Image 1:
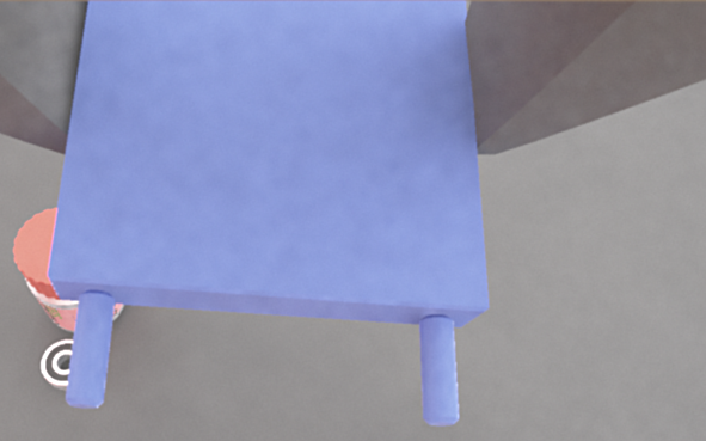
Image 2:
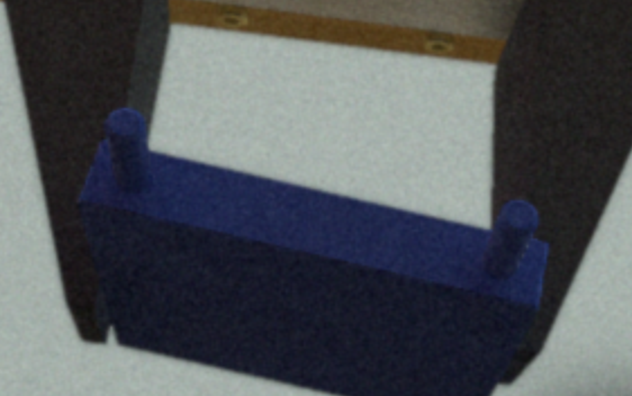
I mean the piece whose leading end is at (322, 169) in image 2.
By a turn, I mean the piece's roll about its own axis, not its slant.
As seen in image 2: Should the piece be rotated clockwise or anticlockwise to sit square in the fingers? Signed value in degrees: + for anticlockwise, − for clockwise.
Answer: 8
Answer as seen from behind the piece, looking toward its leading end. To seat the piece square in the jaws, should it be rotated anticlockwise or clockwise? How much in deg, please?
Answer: 8° clockwise
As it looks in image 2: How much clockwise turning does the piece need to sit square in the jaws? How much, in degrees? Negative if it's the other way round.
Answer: -8
